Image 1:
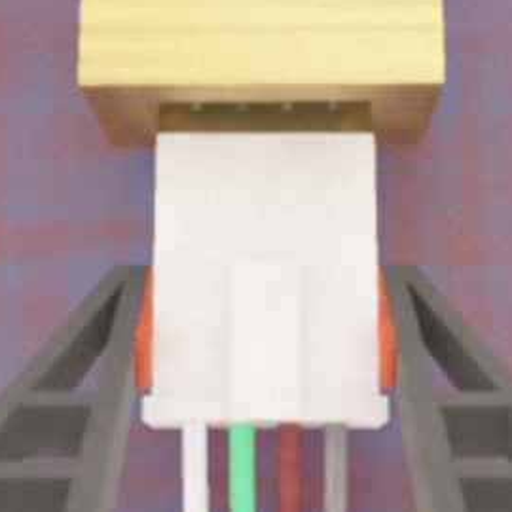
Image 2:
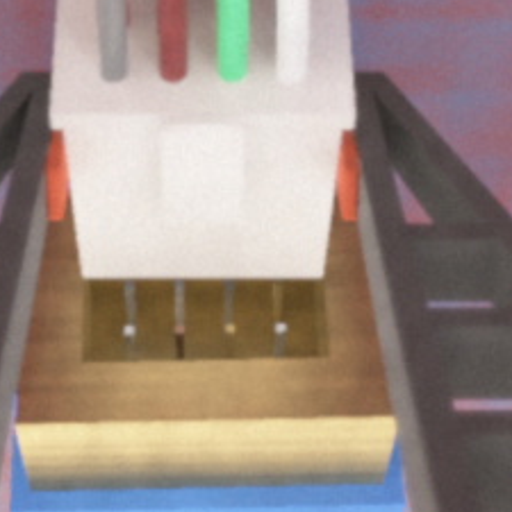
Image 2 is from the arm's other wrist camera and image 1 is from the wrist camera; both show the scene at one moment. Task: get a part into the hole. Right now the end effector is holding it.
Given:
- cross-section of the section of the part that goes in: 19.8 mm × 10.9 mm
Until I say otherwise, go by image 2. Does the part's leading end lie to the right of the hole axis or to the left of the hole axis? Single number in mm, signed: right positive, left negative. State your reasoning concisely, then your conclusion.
Leading end at [202, 220], hole at [204, 297]
Gap along the axis ≈ 1.0 mm
Pushed straight in, it lands at [202, 226]
Its miss has a component of 2.0 px left
Scale that way ≈ 11.88 px/mm
Offset = 2.0 / 11.88 = 0.2 mm
Final answer: -0.2
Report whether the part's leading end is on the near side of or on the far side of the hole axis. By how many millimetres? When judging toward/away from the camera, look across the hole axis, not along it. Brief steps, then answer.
Image 2: leading end at [202, 220], hole at [204, 297]
Image 1: leading end at [265, 147], hole at [263, 118]
Let g be the gap along the axis, d the offset away from image 2's camera, and s the offset to the right in image 2
s ≈ -0.2 mm
In image 2 it looks 6.5 mm out along the axis: 0.45 g + 0.89 d = 6.5
In image 1 it looks 2.8 mm out along the axis: 0.96 g + 0.27 d = 2.8
Solving: g = 1.0 mm, d = 6.8 mm
Final answer: 6.8 mm to the far side
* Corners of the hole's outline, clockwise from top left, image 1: [146, 101], [378, 100], [371, 133], [159, 134]
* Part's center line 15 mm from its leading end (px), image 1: [265, 303]
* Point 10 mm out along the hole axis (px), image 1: [263, 226]
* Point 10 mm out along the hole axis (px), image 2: [204, 239]
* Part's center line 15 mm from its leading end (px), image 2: [202, 127]
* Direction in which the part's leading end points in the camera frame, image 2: [0.00, 0.60, 0.80]
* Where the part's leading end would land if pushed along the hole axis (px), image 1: [265, 137]
